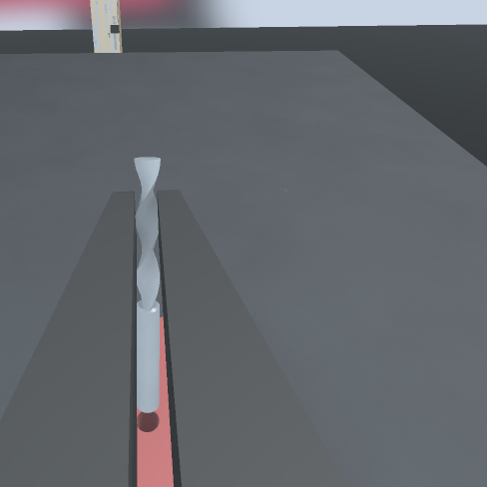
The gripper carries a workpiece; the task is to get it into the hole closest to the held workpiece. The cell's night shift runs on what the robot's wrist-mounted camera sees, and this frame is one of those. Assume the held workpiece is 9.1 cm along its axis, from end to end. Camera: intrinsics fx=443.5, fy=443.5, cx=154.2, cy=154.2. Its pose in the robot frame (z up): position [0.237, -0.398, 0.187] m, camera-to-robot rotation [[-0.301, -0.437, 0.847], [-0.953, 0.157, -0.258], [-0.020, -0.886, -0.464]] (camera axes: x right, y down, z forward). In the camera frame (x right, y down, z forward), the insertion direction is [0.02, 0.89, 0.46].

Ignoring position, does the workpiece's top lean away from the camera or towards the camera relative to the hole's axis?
Away

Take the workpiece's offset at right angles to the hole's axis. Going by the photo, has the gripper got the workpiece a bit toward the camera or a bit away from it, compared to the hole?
A bit toward the camera, 1 mm.

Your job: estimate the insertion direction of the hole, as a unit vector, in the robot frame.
[0.00, 0.00, -1.00]

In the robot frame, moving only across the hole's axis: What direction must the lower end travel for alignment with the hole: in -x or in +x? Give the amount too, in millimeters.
1 mm +x

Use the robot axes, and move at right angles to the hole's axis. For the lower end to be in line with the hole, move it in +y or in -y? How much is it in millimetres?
0 mm

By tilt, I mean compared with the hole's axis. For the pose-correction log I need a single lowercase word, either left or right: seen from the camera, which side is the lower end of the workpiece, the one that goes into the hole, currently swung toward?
left

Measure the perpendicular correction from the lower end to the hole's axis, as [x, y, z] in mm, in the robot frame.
[1.3, 0.0, 0.0]

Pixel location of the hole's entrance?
[147, 420]

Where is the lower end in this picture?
[147, 405]

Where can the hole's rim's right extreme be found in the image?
[158, 419]

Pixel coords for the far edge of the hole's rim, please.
[147, 409]

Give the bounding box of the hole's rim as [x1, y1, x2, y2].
[136, 409, 158, 431]

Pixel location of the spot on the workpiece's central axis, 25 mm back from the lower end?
[147, 345]

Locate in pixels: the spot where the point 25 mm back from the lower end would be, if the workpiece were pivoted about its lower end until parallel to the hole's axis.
[145, 358]

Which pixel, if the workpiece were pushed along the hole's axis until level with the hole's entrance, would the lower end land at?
[148, 423]
